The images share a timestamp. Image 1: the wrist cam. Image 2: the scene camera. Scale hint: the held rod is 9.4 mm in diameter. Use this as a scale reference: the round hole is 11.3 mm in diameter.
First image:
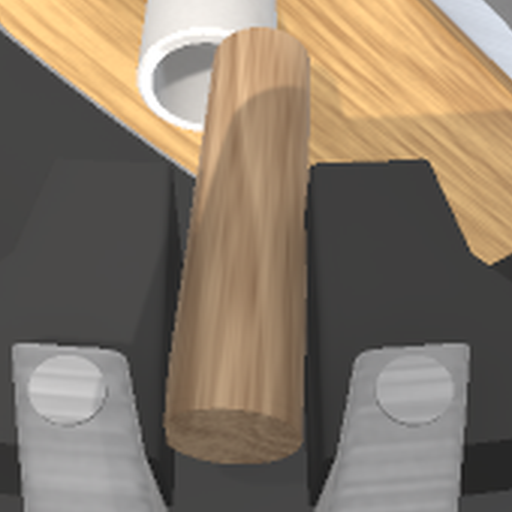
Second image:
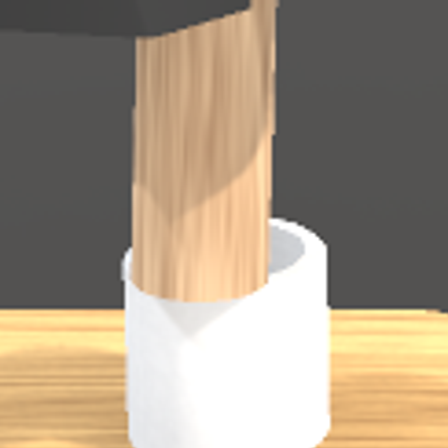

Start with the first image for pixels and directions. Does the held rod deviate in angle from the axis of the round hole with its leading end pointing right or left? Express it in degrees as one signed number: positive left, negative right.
-3.9
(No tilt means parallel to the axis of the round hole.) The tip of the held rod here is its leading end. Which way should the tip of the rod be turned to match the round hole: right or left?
Left
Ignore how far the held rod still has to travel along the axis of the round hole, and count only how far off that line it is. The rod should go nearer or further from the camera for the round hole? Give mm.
Further, 3.3 mm.
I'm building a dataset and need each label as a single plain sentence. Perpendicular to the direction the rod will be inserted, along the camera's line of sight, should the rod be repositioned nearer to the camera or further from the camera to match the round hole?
It should be repositioned further from the camera.
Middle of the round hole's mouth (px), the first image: [208, 85]
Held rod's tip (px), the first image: [261, 64]
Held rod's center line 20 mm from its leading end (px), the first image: [249, 223]
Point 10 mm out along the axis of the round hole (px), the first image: [204, 157]
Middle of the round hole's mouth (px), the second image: [225, 250]
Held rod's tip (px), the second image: [199, 278]
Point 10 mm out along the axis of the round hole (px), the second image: [222, 115]
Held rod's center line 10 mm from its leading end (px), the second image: [203, 137]
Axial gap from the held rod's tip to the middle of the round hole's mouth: 0.5 mm
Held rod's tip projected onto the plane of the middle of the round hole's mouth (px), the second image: [200, 284]
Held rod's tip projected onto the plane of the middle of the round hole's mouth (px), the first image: [261, 60]
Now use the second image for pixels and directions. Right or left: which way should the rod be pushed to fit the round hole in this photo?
It should be pushed to the right.
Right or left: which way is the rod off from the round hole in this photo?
It's off to the left.
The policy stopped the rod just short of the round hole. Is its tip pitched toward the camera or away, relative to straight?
Its tip is pitched toward the camera.
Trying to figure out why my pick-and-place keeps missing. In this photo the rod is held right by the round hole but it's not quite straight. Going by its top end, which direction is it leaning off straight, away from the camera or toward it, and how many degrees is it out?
Away from the camera, 2.8°
